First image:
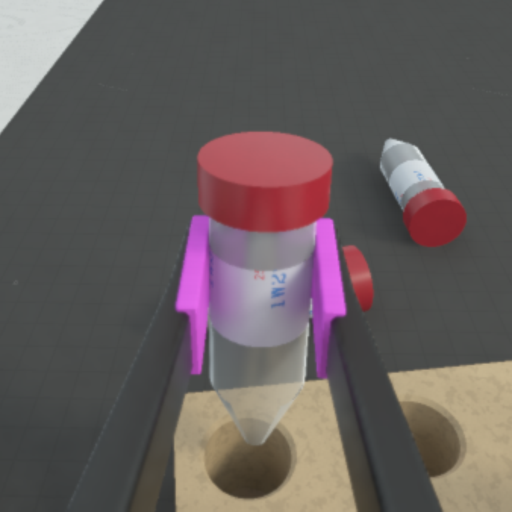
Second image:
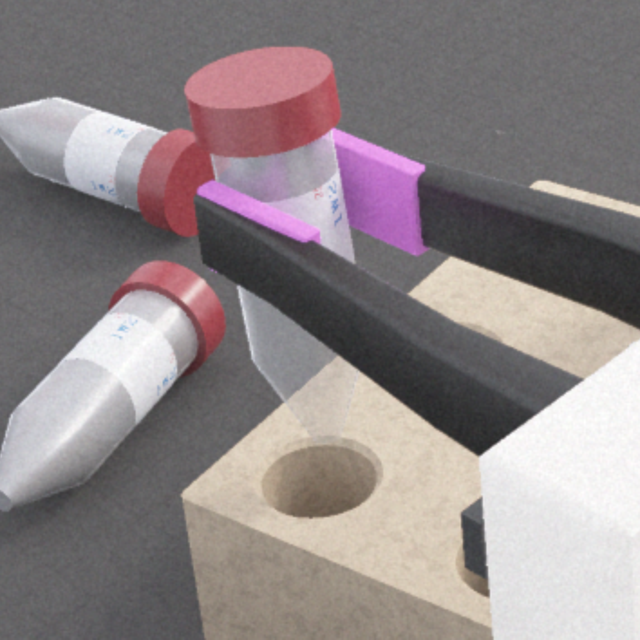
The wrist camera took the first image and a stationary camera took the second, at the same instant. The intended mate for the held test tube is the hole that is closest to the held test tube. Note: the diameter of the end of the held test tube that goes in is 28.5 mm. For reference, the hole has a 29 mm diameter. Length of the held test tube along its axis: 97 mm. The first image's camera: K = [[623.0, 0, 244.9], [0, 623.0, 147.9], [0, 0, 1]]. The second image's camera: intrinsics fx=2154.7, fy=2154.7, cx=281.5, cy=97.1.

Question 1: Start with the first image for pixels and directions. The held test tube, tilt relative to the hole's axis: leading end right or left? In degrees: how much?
0.8 degrees left
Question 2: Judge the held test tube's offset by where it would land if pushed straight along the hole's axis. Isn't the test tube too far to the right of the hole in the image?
Yes
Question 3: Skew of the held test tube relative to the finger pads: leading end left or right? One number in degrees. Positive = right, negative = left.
-0.7
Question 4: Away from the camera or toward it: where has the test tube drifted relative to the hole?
Toward it
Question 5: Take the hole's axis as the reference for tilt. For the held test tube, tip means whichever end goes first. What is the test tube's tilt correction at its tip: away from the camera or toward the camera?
The tip needs 6.3° away from the camera.
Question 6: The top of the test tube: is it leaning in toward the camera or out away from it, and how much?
Out away from the camera, 6.3 degrees
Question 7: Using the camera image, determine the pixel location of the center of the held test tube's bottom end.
(255, 436)
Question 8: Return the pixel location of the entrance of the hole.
(247, 452)
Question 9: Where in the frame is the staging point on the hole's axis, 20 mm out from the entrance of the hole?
(248, 412)
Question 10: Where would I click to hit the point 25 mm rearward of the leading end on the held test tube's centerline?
(257, 374)
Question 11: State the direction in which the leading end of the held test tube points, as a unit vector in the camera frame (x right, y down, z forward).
[-0.02, 0.92, 0.40]
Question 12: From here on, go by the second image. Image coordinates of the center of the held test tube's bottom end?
(327, 435)
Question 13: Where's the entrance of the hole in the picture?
(318, 476)
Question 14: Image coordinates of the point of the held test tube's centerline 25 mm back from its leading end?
(310, 348)
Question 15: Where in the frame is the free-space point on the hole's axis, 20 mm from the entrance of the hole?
(310, 411)
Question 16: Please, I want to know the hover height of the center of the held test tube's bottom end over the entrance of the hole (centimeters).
1.23
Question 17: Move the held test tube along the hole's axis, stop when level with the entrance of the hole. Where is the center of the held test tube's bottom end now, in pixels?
(332, 475)
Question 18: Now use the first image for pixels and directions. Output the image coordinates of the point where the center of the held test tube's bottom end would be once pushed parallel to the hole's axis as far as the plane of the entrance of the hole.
(254, 460)
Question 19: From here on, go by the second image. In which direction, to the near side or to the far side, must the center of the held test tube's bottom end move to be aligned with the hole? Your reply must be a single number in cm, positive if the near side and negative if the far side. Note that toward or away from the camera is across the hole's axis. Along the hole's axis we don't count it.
-0.04
